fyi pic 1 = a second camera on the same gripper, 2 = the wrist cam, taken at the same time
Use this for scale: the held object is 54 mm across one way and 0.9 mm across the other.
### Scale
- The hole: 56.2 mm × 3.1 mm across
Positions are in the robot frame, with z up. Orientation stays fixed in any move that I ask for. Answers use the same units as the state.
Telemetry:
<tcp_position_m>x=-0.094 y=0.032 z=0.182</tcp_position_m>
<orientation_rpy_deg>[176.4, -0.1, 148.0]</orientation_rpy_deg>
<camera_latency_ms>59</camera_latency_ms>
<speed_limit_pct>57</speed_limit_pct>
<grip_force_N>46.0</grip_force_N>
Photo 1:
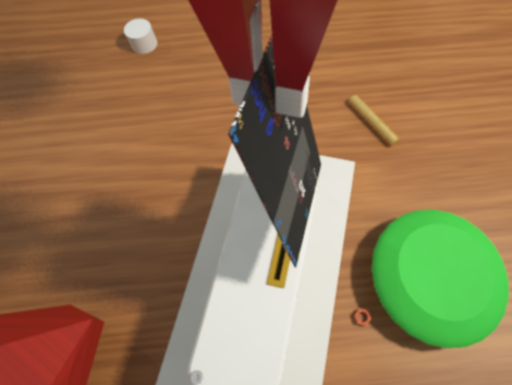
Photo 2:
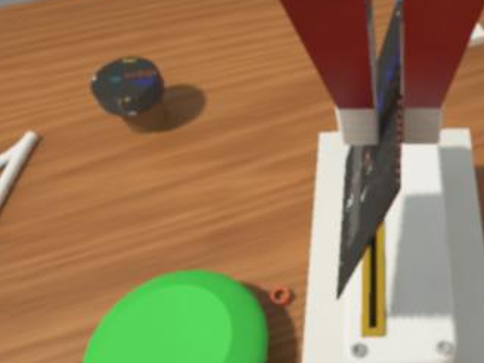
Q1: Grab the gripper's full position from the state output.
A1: x=-0.094 y=0.032 z=0.182

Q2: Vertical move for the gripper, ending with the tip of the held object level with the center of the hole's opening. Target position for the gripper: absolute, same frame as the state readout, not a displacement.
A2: x=-0.094 y=0.032 z=0.155
